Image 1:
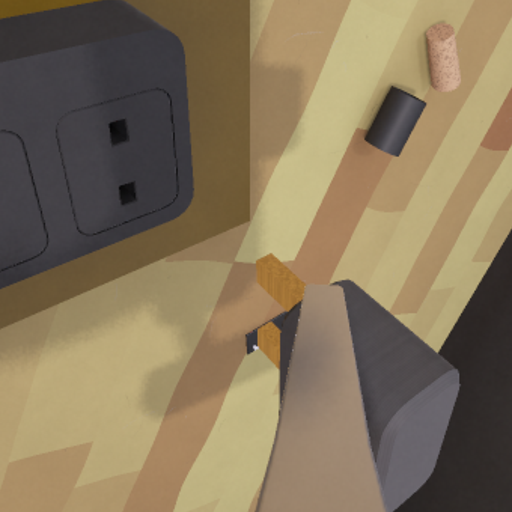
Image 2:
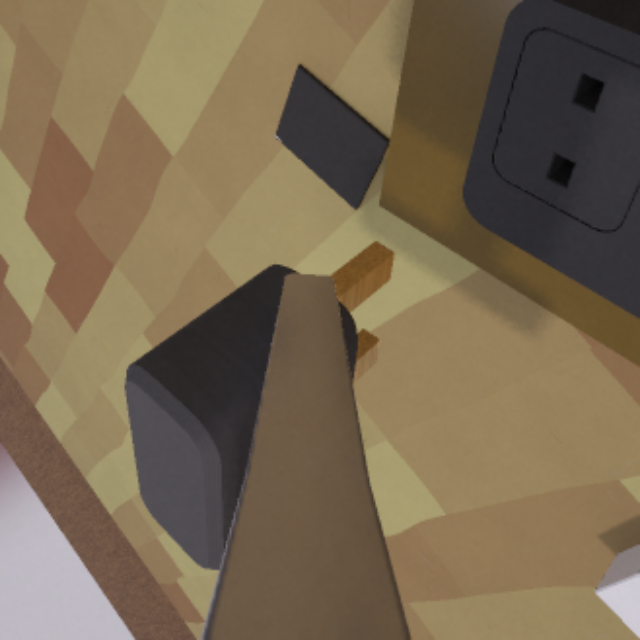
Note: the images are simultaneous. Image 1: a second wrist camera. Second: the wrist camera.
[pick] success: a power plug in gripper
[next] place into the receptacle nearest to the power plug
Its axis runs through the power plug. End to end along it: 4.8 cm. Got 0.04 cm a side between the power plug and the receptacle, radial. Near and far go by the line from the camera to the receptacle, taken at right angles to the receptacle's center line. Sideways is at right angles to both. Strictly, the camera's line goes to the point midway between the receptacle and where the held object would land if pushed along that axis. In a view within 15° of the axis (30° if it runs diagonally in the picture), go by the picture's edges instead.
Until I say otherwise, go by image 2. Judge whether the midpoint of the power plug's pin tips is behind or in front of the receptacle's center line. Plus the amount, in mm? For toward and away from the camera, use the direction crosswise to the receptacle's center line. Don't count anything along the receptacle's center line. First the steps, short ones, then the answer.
Image 2: tip at (377, 303), receptacle at (573, 133)
Image 1: tip at (262, 301), receptacle at (123, 164)
Let g be the gap along the axis, d the offset away from image 2's camera, and s the offset downward in image 2
s ≈ 0.6 mm
In image 2 it looks 43.8 mm out along the axis: 0.6 g + 0.8 d = 43.8
In image 1 it looks 43.2 mm out along the axis: 0.62 g - 0.46 d - 0.63 s = 43.2
Solving: g = 71.3 mm, d = 1.3 mm
So: 1.3 mm behind
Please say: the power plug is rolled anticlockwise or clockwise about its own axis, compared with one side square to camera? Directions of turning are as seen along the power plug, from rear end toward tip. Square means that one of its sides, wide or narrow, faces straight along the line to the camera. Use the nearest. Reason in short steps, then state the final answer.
Across its tip, its midline runs from (369, 297) to (386, 309)
Square to the camera, that would run from (370, 294) to (385, 312)
So it's rolled about 26° anticlockwise
So: Anticlockwise
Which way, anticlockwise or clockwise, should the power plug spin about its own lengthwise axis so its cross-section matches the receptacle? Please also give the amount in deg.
1° clockwise
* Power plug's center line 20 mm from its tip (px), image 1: (319, 357)
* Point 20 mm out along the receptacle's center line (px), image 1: (155, 197)
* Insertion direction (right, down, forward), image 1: [-0.62, -0.50, 0.60]
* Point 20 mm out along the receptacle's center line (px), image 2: (528, 171)
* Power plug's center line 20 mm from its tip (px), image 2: (300, 368)
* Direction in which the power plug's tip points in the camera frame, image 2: [0.69, -0.43, 0.58]
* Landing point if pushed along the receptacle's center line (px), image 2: (570, 139)
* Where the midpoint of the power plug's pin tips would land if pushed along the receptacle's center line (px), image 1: (123, 159)
